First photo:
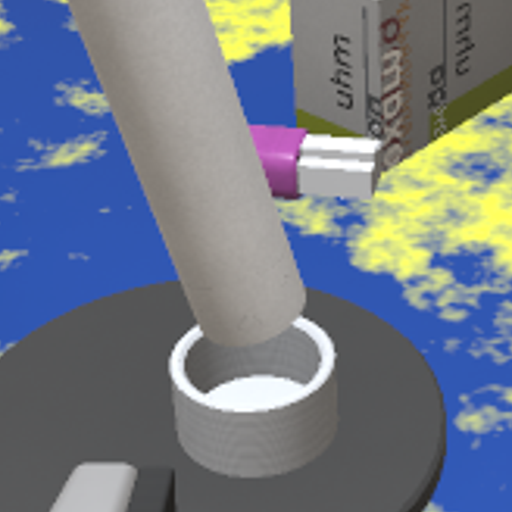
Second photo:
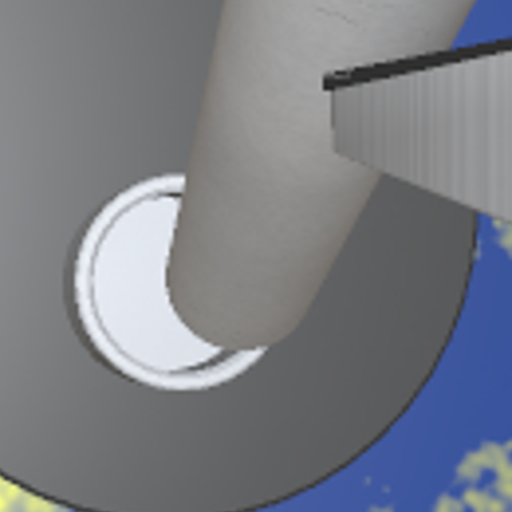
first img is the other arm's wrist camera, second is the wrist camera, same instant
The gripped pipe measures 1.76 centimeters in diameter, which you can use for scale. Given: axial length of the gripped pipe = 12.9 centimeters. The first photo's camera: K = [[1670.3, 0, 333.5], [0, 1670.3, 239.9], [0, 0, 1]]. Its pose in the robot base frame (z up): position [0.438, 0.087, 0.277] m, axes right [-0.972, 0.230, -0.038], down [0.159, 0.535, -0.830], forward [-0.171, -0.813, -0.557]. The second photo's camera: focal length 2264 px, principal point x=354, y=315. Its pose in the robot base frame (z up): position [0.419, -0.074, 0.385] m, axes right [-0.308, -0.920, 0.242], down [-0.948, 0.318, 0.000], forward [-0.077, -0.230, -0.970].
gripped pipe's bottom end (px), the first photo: x=251, y=307
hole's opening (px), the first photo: x=252, y=356
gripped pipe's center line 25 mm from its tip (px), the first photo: x=205, y=184
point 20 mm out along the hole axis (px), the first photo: x=243, y=250
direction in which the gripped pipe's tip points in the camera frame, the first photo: [0.24, 0.75, 0.62]
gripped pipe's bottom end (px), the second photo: x=240, y=277
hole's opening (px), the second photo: x=184, y=282
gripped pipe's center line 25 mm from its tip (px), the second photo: x=258, y=227
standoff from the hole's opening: 5 mm
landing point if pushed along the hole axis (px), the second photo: x=231, y=278
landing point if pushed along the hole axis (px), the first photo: x=253, y=334

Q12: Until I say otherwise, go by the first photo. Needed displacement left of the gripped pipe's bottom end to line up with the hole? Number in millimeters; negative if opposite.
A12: 1

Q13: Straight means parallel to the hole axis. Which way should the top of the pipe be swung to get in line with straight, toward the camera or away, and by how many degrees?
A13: Away from the camera, 4°

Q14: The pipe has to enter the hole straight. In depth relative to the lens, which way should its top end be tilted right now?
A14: Away from the lens

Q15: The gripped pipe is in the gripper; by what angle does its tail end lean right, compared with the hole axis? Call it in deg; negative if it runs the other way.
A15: -12

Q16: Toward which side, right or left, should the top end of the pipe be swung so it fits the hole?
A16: right

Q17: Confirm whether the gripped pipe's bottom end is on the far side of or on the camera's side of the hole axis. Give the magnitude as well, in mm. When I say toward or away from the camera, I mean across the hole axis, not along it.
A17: 6 mm to the far side

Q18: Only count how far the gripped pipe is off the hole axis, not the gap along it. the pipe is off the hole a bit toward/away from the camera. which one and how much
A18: away, 6 mm
